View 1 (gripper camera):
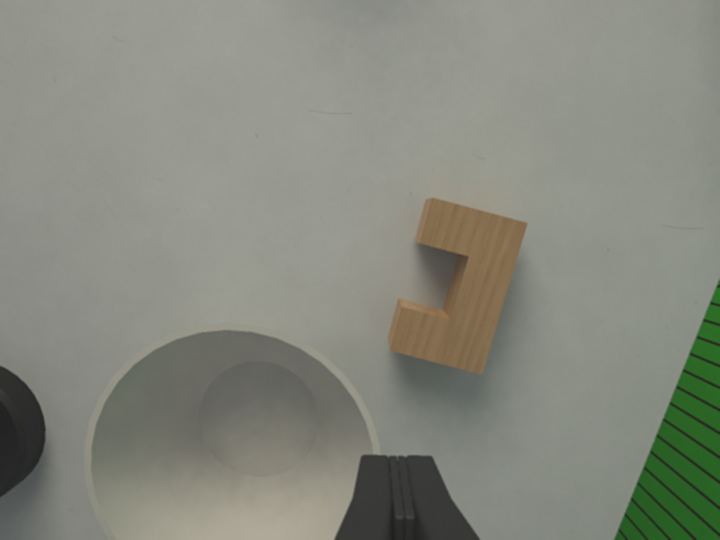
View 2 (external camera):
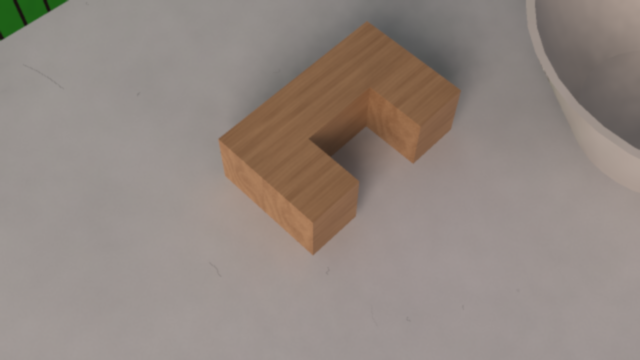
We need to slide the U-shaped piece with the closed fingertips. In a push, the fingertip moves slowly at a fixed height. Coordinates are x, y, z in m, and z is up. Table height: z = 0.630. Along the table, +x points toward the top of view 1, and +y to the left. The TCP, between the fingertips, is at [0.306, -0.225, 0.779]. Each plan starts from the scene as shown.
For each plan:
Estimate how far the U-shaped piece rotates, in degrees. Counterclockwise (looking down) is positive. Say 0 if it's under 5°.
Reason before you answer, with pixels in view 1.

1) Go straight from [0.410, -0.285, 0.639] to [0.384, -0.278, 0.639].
Center of mass: [458, 285]
Path: [487, 178] to [474, 224]
The line of the push goes through the center of mass.
That leaves almost no lever to turn it.
Answer: 0

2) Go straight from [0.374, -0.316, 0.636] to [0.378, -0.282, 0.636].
Center of mass: [458, 285]
Path: [538, 241] to [479, 235]
Looking along the push, its line passes 0.030 m right of the center of mass.
Pushing on the right turns it counterclockwise.
Answer: 28

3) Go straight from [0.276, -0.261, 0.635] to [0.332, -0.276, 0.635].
Center of mass: [458, 285]
Path: [441, 401] to [467, 312]
Looking along the push, its line passes 0.012 m right of the center of mass.
Pushing on the right turns it counterclockwise.
Answer: 16

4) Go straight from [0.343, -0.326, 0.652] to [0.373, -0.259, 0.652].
Center of mass: [458, 285]
Path: [563, 297] to [445, 244]
Looking along the push, its line passes 0.018 m right of the center of mass.
Pushing on the right turns it counterclockwise.
Answer: 46

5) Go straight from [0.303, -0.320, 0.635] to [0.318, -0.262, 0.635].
Center of mass: [458, 285]
Path: [539, 358] to [443, 333]
Looking along the push, its line passes 0.031 m left of the center of mass.
Pushing on the left turns it clockwise.
Answer: -32

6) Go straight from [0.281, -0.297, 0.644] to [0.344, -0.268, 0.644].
Center of mass: [458, 285]
Path: [504, 399] to [458, 293]
Looking along the push, its line passes 0.002 m left of the center of mass.
The fingertip meets that side 51° from head-on, so it slides along it, and the force ends up left of the center of mass.
That turns it clockwise.
Answer: -15
